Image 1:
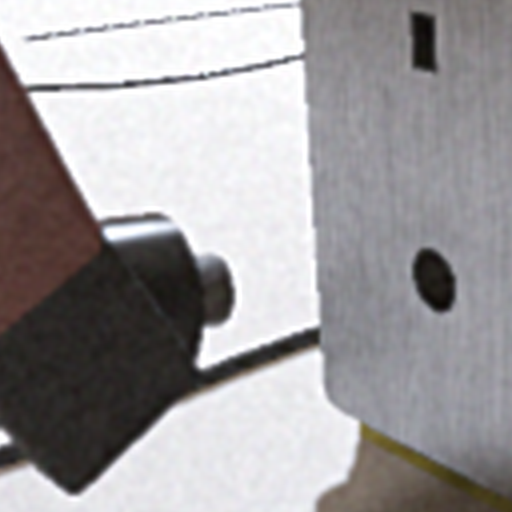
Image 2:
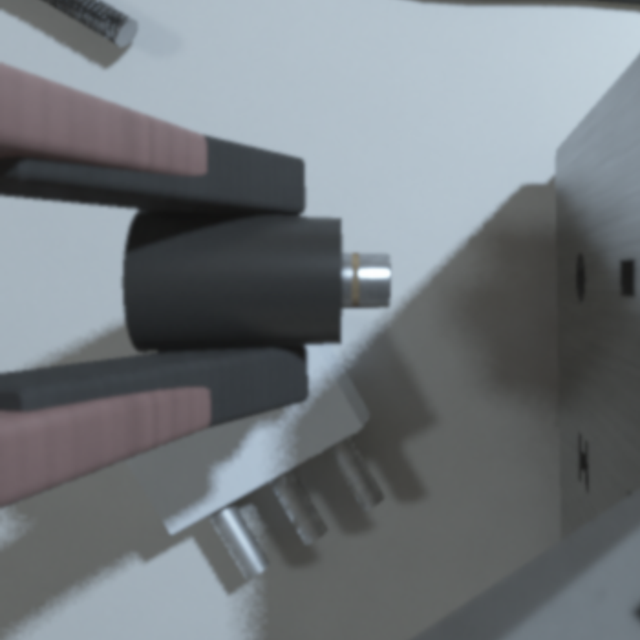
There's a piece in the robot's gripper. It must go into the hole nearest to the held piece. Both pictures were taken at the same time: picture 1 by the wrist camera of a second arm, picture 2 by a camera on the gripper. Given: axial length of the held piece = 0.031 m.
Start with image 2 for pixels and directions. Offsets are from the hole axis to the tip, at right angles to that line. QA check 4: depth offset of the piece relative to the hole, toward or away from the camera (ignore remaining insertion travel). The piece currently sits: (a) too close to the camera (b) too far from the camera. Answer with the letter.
a
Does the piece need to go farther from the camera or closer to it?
Farther from the camera, by 8 mm.
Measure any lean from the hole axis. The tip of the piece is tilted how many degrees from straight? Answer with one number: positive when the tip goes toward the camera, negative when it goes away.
-8°
